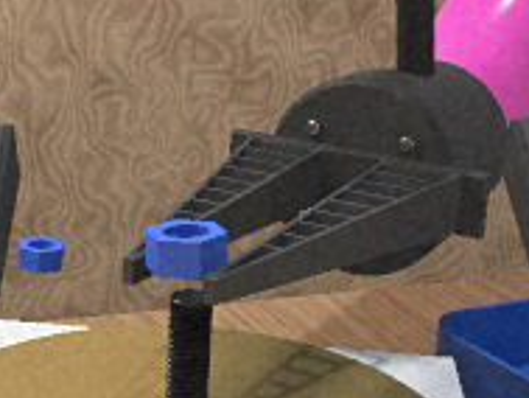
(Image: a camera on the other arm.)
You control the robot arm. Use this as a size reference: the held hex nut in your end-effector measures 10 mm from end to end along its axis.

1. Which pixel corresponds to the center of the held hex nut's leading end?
(186, 268)
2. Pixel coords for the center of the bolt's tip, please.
(191, 296)
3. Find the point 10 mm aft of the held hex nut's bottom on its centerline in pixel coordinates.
(186, 231)
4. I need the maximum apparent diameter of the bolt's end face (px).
44 px
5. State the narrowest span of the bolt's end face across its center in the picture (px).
16 px
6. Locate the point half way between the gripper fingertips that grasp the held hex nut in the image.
(167, 281)
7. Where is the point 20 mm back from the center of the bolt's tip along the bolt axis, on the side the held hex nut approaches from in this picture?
(195, 224)
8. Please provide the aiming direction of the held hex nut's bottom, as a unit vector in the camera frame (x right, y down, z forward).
[0.02, 0.97, 0.24]
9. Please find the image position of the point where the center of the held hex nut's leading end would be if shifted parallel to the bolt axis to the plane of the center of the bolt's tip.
(185, 293)
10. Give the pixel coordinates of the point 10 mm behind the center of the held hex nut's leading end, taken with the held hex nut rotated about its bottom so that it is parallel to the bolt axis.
(188, 232)
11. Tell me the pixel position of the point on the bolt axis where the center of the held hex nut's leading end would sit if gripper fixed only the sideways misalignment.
(193, 271)
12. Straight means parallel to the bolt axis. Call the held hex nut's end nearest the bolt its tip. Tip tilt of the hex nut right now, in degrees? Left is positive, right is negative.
-4.2°
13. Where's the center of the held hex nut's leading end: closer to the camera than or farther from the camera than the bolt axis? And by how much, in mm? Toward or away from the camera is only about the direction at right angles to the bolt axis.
farther, 2 mm
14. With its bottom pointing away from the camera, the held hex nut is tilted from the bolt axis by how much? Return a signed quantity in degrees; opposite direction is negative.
-1.4
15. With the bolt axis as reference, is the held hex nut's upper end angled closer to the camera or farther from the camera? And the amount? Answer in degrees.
farther, 1.4°
